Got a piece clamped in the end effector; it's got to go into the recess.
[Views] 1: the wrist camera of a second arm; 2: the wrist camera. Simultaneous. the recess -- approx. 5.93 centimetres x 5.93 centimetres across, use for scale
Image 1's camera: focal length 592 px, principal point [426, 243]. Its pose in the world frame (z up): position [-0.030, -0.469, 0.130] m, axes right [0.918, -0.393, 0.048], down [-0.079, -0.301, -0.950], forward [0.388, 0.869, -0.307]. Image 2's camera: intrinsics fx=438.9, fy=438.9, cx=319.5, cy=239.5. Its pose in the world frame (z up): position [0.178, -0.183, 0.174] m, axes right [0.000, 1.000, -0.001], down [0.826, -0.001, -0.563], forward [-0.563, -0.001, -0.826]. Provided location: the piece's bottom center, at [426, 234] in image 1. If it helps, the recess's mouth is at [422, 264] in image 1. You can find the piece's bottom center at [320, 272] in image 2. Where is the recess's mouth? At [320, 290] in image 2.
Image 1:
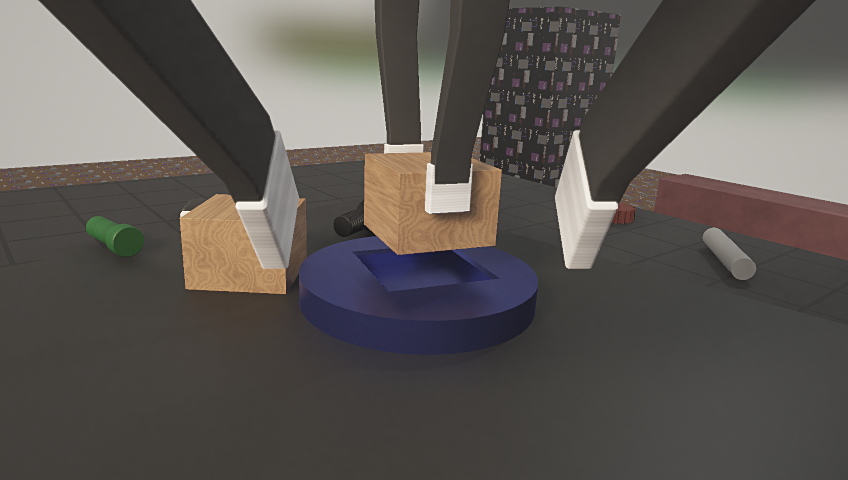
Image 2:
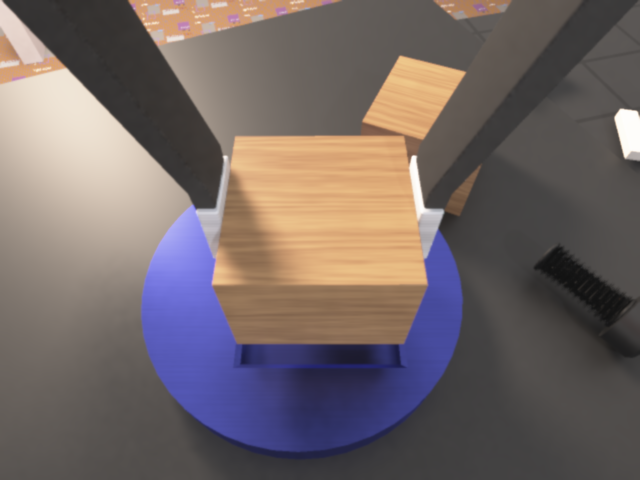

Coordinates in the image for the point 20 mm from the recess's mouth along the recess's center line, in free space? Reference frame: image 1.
[424, 230]
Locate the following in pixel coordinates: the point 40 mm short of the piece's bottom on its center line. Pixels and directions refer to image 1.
[430, 162]
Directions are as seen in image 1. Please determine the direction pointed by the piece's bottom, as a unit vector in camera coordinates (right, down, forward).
[-0.05, 0.95, 0.31]
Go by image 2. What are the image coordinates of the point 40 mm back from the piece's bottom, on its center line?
[319, 203]
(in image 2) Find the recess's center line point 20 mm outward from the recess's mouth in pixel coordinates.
[320, 264]
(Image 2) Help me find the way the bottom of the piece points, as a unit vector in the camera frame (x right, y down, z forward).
[0.00, 0.57, 0.82]
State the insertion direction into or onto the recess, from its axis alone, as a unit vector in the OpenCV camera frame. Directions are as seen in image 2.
[0.00, 0.56, 0.83]
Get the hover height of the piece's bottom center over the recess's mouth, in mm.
17.4 mm
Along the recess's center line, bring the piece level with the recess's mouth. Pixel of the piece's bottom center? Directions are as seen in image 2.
[320, 294]
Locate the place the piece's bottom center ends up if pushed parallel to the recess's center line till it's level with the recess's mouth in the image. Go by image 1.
[425, 264]
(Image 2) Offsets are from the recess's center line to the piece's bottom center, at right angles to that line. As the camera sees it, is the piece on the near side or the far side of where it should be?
the near side
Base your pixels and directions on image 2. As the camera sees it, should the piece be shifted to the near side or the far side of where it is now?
the far side
